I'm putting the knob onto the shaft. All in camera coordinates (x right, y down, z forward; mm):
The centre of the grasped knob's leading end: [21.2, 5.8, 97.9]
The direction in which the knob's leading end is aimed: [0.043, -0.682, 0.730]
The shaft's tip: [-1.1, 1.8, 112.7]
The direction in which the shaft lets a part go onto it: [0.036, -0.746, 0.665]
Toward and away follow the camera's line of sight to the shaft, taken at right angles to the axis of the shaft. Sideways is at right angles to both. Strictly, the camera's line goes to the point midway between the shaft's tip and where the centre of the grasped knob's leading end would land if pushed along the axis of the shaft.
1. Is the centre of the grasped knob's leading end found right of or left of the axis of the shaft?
right
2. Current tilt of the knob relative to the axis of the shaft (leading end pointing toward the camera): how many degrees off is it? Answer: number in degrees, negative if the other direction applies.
-5
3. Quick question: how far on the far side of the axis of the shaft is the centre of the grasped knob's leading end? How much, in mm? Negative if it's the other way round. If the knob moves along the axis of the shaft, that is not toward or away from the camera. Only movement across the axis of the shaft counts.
-6
